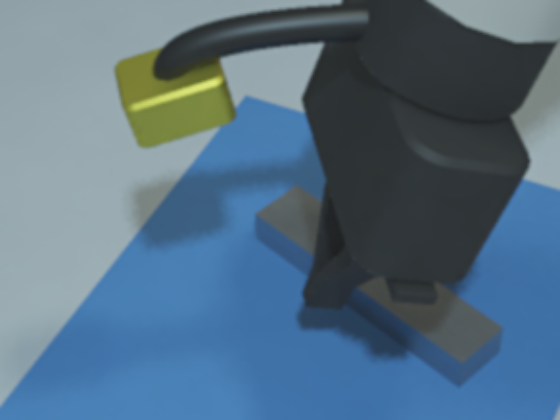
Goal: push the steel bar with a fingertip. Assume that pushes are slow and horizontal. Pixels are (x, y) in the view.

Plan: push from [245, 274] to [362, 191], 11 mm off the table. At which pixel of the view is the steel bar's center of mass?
[373, 280]

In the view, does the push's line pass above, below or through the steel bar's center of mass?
Above it

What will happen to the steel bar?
It slides, and turns clockwise by about 45° (seen from above).
